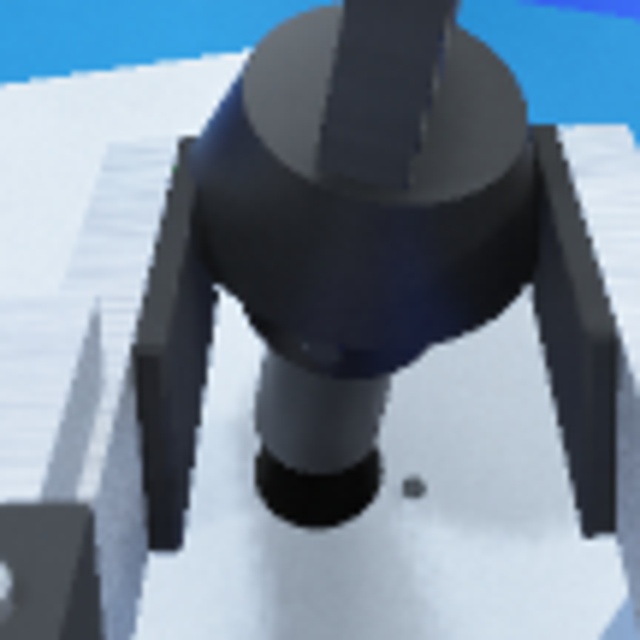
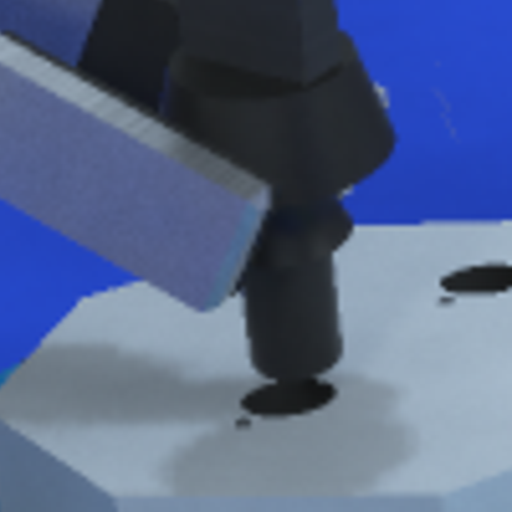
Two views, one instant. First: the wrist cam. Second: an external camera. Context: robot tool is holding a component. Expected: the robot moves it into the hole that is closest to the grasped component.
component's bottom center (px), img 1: [315, 422]
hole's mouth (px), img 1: [318, 470]
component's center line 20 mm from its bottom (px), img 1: [348, 270]
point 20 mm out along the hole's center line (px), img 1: [308, 344]
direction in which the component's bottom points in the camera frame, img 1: [-0.15, 0.72, 0.68]
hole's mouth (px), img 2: [288, 397]
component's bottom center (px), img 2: [296, 356]
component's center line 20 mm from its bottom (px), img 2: [279, 206]
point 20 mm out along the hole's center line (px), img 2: [267, 235]
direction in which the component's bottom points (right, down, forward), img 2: [0.08, 0.90, 0.44]
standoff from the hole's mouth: 5.1 mm
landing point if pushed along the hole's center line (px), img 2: [302, 398]
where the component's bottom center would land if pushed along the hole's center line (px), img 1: [318, 453]

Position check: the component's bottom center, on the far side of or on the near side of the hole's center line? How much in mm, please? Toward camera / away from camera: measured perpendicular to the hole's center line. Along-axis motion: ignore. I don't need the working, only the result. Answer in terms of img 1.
1.7 mm to the far side

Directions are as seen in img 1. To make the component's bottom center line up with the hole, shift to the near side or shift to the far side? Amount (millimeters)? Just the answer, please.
1.7 mm to the near side

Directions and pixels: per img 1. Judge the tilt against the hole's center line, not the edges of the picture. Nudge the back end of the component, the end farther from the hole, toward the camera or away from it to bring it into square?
Toward the camera
